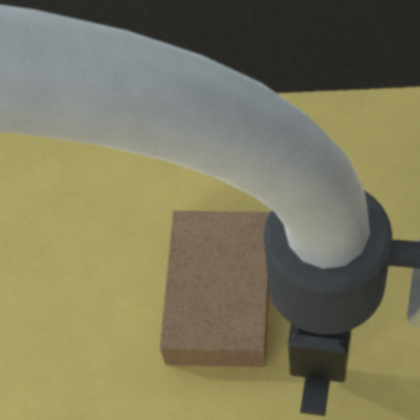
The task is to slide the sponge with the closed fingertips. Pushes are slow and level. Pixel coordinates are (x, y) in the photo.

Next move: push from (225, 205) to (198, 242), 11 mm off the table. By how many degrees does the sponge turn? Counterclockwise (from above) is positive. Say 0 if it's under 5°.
14

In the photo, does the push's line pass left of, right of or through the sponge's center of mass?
Left of it

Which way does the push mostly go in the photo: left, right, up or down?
down
